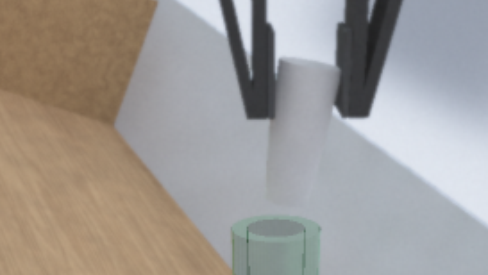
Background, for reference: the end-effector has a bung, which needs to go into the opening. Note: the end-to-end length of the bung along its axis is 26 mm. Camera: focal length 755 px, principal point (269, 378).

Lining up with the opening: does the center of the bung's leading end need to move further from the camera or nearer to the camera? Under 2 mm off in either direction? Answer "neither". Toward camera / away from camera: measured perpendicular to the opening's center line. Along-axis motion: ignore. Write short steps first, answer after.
Leading end at (285, 200), opening at (276, 227)
Gap along the axis ≈ 5.9 mm
Pushed straight in, it lands at (285, 228)
Its miss has a component of 1.0 px nearer to the camera
Scale that way ≈ 1.49 px/mm
Offset = 1.0 / 1.49 = 0.7 mm
=> neither
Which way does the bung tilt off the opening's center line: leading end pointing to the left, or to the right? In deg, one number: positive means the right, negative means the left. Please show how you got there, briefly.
Leading end at (285, 200)
20 mm back along its center line: (304, 97)
If it were straight, that would be at (286, 95)
The difference has a component of 17.5 px to the right
At about 5.31 px/mm, that's 17.5 / 5.31 = 3.3 mm
Its tail end leans asin(3.3 / 20) = 9° that way, so its leading end points to the left
=> -9
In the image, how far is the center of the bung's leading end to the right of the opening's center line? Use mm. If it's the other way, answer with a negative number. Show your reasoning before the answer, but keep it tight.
Leading end at (285, 200), opening at (276, 227)
Gap along the axis ≈ 5.9 mm
Pushed straight in, it lands at (285, 228)
Its miss has a component of 9.3 px to the right
Scale that way ≈ 4.87 px/mm
Offset = 9.3 / 4.87 = 1.9 mm
=> +1.9
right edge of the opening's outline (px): (305, 227)
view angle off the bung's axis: 74°
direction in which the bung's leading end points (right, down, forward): [-0.16, 0.86, 0.48]
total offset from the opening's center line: 2.0 mm
